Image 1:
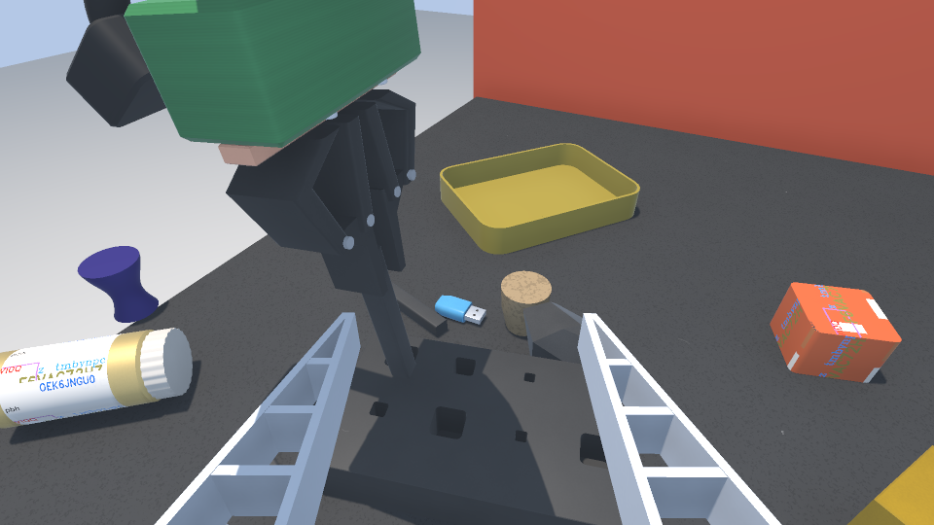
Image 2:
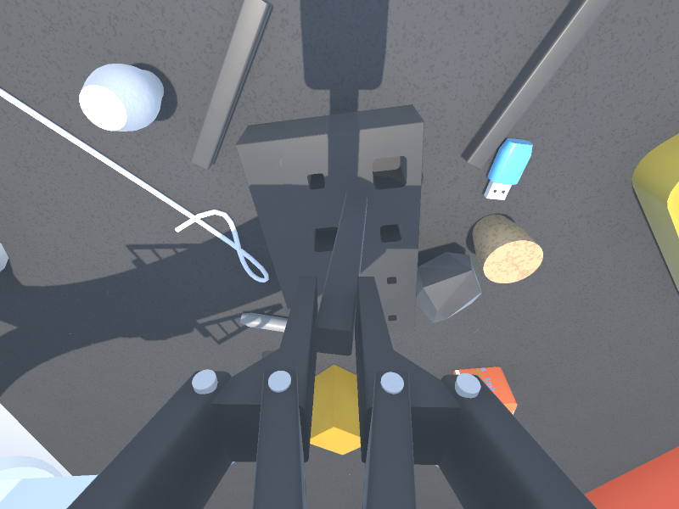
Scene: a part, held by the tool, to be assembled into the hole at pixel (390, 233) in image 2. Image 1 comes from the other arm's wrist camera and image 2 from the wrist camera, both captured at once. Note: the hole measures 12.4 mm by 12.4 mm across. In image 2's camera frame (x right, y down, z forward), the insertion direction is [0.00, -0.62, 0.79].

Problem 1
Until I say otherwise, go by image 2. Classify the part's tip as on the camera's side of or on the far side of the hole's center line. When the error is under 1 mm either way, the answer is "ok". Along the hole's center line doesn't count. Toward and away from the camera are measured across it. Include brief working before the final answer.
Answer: Image 2: leading end at (356, 202), hole at (390, 233)
Image 1: leading end at (403, 369), hole at (464, 366)
Let g be the gap along the axis, d the offset away from image 2's camera, and s the offset to the right in image 2
s ≈ -15.6 mm
In image 2 it looks -19.0 mm out along the axis: 0.6 g + 0.8 d + 0.05 s = -19.0
In image 1 it looks -33.3 mm across the axis (right is positive): 0.99 d + 0.14 s = -33.3
Solving: g = 11.5 mm, d = -31.4 mm
So: camera's side

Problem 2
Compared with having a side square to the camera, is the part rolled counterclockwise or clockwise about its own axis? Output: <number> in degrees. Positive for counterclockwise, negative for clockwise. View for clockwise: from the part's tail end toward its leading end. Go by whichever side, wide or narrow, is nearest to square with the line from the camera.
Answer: +6

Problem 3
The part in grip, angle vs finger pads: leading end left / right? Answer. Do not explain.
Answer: right

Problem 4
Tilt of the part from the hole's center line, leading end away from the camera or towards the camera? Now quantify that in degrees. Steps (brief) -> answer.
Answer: Leading end at (356, 202)
50 mm back along its center line: (346, 262)
If it were straight, that would be at (362, 268)
The difference has a component of 8.1 px towards the camera
At about 1.98 px/mm, that's 8.1 / 1.98 = 4.1 mm
Its tail end leans asin(4.1 / 50) = 5° that way, so its leading end points away from the camera
So: 5° away

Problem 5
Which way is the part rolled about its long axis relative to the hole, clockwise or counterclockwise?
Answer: clockwise

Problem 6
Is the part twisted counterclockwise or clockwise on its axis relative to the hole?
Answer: clockwise
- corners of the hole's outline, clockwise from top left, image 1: (456, 356), (476, 360), (472, 376), (451, 372)
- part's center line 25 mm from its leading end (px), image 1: (394, 341)
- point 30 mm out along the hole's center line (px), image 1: (463, 330)
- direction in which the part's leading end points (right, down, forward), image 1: [0.10, 0.72, 0.69]
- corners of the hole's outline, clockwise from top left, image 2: (379, 225), (401, 223), (401, 240), (380, 242)
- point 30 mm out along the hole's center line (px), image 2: (398, 267)
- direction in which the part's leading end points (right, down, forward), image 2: [0.13, -0.57, 0.81]
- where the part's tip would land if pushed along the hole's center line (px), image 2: (355, 191)
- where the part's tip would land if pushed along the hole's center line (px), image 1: (405, 382)
